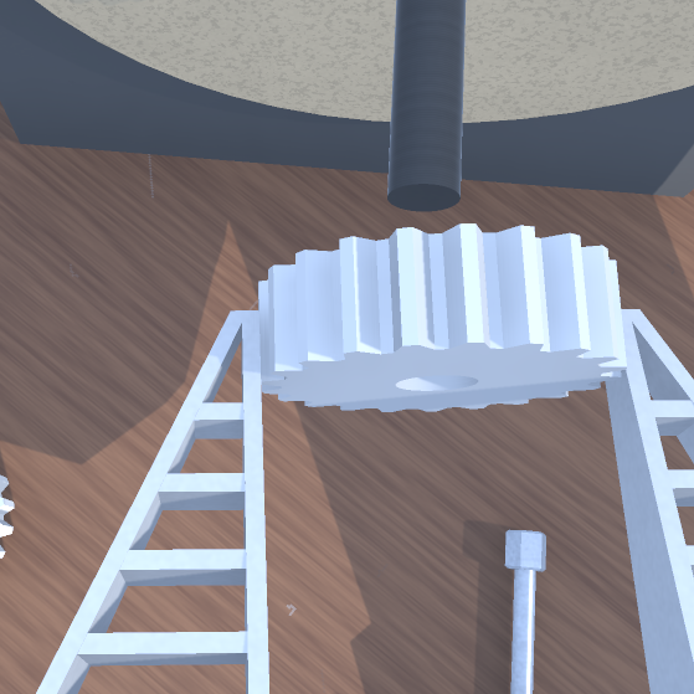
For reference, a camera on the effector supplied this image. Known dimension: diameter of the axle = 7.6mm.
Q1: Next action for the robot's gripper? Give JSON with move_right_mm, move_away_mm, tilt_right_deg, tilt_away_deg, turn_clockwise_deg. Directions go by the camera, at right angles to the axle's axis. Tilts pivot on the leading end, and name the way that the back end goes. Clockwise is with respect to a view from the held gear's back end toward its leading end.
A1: {"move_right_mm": -1.1, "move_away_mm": -0.4, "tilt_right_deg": -5, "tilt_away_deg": -1, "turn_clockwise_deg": 0}
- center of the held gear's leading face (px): [431, 284]
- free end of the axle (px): [423, 198]
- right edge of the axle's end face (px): [460, 198]
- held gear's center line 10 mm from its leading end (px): [436, 379]
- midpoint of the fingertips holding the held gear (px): [431, 318]
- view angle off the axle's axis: 68°
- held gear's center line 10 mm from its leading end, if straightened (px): [427, 378]
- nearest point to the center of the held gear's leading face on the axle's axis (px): [420, 283]
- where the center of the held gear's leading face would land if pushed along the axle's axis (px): [433, 199]
